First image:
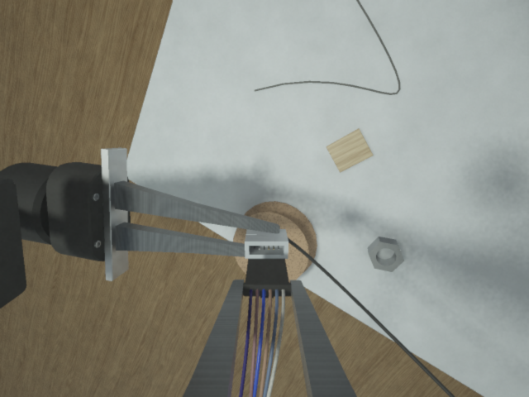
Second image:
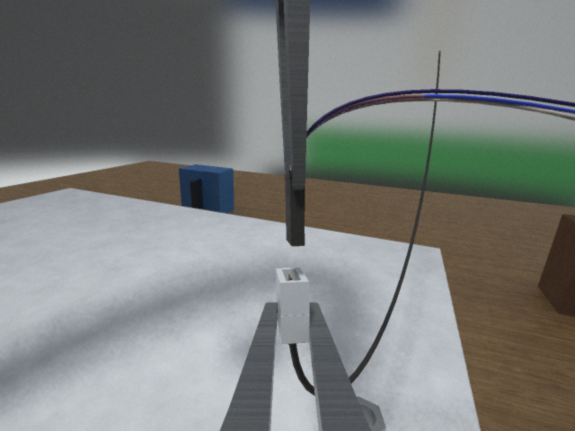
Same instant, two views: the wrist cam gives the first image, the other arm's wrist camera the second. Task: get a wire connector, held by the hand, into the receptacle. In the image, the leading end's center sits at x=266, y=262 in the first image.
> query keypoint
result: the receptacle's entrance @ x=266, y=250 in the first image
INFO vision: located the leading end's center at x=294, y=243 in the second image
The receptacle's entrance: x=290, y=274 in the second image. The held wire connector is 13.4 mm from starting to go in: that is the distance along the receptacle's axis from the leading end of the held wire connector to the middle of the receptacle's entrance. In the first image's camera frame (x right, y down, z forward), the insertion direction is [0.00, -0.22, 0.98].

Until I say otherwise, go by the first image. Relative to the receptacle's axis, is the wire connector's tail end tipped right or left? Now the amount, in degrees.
0 degrees
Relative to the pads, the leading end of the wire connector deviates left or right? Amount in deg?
0 degrees
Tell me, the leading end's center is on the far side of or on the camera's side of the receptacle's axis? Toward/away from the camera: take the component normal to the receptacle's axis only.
far side
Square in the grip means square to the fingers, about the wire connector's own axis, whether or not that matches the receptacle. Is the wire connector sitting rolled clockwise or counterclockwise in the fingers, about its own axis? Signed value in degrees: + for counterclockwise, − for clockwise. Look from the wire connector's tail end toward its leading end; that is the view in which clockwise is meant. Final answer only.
0
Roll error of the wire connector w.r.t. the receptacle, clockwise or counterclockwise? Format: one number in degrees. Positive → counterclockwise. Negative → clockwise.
0
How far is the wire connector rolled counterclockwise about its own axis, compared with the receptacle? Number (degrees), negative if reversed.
0
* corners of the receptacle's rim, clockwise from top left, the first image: x=248, y=245, x=284, y=245, x=284, y=254, x=249, y=254
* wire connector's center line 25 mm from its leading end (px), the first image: x=267, y=285
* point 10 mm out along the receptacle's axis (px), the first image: x=266, y=257
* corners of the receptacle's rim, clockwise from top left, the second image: x=281, y=269, x=295, y=268, x=301, y=280, x=286, y=280
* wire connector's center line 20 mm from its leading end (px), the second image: x=294, y=196
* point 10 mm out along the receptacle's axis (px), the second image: x=290, y=251
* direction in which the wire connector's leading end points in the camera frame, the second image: [0.02, 1.00, 0.04]
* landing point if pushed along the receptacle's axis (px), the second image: x=295, y=274
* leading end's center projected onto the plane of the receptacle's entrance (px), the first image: x=266, y=253
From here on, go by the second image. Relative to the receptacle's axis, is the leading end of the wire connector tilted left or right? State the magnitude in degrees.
0 degrees
